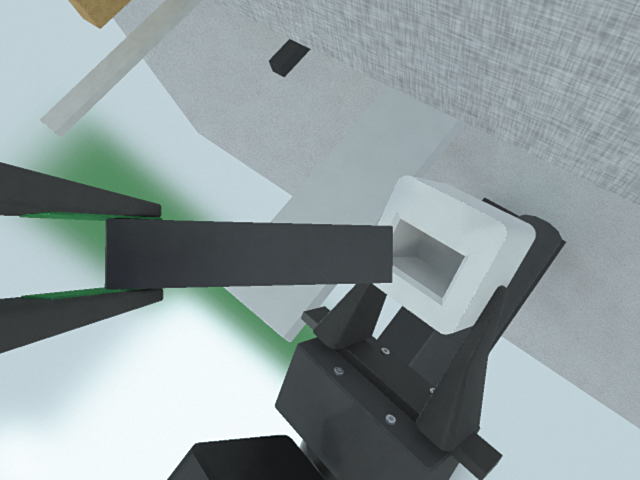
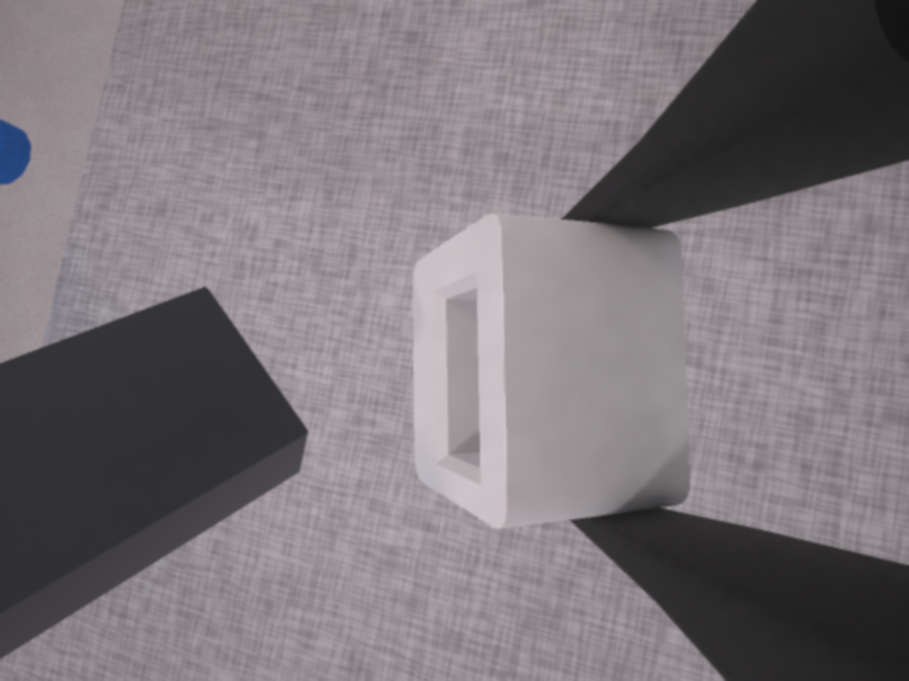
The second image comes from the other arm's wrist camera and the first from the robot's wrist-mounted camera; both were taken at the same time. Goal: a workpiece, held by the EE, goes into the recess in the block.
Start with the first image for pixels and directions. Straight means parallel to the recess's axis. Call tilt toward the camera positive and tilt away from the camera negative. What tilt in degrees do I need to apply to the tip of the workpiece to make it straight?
-29.4°
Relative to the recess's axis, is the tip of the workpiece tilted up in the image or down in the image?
down
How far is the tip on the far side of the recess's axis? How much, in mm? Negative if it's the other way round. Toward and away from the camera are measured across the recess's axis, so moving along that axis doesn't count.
-1
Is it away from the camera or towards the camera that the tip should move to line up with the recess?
away
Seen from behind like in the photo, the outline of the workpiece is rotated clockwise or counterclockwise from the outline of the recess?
counterclockwise
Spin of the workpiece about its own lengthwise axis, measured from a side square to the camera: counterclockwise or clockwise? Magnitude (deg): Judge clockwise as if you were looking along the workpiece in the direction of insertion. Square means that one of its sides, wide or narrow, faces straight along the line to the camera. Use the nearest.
clockwise, 1.3 degrees
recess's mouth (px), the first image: [418, 257]
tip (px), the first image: [371, 253]
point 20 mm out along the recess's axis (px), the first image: [392, 258]
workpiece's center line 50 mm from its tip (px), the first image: [225, 252]
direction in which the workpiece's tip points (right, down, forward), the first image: [0.94, 0.01, 0.34]
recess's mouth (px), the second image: [454, 376]
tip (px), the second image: [256, 381]
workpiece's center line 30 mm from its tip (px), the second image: [60, 478]
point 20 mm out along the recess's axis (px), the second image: [349, 379]
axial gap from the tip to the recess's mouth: 35 mm
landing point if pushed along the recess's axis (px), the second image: [449, 377]
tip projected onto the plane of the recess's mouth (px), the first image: [420, 251]
